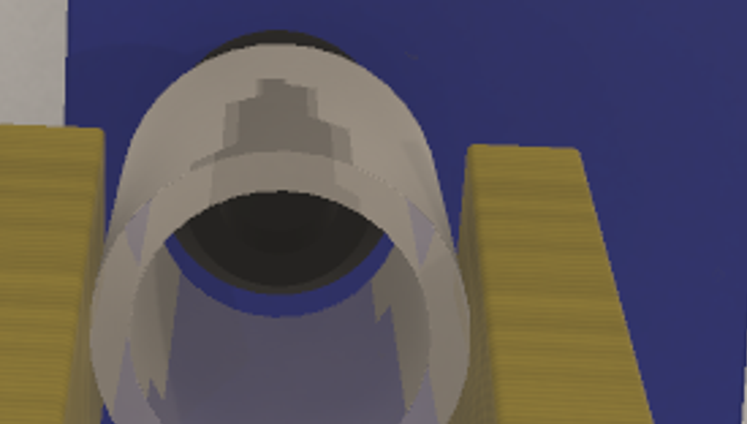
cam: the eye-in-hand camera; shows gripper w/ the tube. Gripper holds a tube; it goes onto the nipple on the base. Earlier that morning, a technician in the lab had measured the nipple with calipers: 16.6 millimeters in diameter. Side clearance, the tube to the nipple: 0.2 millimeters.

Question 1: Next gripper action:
It's lined up and straight, so slide it straight on.
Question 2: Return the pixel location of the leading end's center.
(279, 197)
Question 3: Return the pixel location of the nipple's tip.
(278, 195)
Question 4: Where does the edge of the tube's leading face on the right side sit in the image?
(437, 197)
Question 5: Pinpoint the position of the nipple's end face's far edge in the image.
(279, 286)
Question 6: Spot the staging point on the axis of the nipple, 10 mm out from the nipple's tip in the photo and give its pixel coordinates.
(279, 242)
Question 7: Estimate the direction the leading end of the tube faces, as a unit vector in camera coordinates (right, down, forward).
[0.04, -0.14, 0.99]
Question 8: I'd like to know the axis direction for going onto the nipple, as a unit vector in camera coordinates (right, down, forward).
[0.04, -0.14, 0.99]
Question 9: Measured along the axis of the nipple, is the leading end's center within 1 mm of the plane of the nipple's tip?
yes
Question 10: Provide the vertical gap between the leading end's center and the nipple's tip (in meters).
0.001 m
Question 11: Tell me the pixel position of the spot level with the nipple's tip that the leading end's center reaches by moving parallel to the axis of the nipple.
(278, 195)
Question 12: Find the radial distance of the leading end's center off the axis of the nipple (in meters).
0.000 m
